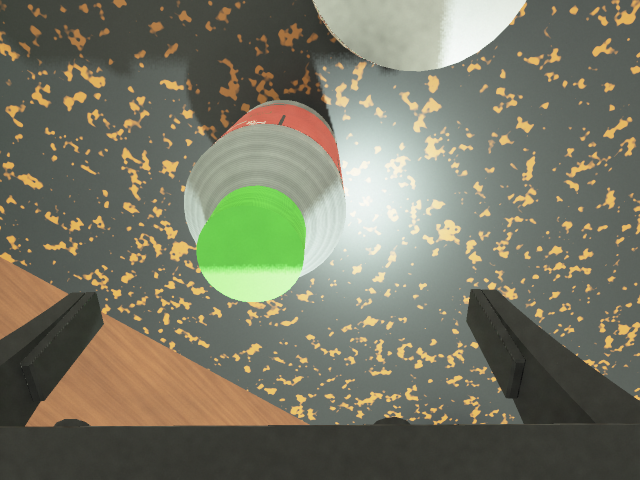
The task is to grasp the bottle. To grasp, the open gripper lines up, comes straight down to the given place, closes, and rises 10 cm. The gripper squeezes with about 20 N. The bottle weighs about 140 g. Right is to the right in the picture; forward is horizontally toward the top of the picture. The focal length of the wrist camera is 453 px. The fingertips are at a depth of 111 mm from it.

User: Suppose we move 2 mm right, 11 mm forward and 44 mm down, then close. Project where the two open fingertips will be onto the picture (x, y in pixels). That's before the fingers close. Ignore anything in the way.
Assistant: (159, 205) and (436, 203)

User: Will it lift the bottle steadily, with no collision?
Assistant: Yes
